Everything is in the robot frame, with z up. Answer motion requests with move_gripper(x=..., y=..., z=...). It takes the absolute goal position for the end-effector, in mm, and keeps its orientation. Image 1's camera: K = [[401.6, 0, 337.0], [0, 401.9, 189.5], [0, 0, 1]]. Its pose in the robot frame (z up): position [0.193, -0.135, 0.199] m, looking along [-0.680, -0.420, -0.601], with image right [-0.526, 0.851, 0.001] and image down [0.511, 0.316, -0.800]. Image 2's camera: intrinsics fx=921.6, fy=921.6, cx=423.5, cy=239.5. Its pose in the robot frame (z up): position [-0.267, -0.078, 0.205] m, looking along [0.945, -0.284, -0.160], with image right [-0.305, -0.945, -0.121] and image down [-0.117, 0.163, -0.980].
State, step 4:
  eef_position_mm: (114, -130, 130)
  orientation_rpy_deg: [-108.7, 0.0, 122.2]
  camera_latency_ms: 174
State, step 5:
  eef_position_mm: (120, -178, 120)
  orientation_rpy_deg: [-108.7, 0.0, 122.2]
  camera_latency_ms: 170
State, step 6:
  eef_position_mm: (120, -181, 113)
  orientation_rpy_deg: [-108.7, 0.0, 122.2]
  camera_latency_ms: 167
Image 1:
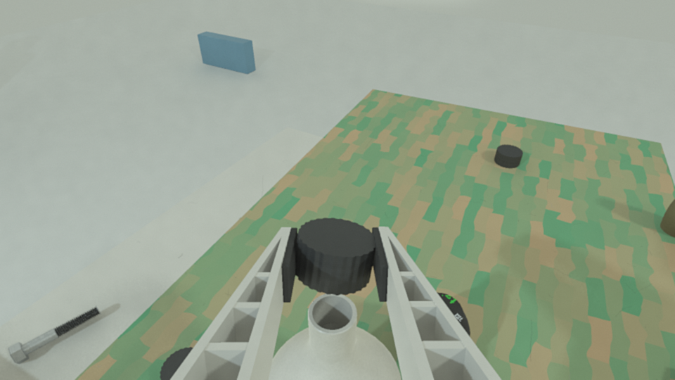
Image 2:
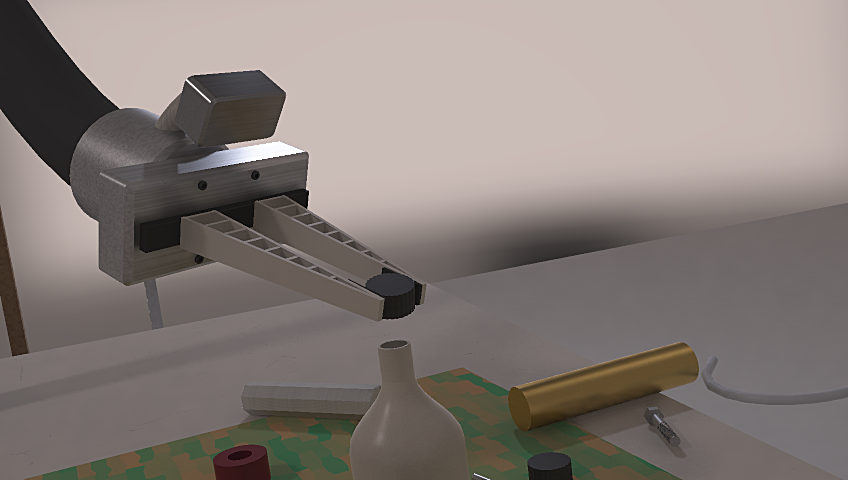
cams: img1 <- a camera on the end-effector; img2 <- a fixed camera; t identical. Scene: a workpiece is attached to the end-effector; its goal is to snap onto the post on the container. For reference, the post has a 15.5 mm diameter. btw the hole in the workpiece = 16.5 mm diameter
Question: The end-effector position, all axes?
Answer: (120, -181, 113)
